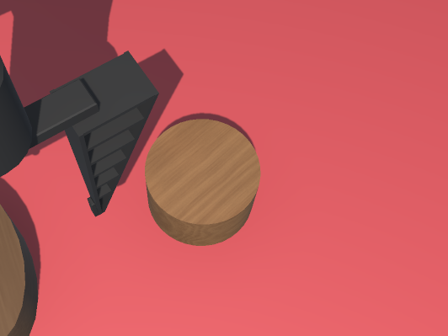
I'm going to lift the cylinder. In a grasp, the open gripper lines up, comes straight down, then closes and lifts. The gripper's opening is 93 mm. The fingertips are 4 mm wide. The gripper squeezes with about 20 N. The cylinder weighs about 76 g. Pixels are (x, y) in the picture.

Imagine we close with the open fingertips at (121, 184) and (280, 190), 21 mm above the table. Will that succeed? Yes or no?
Yes
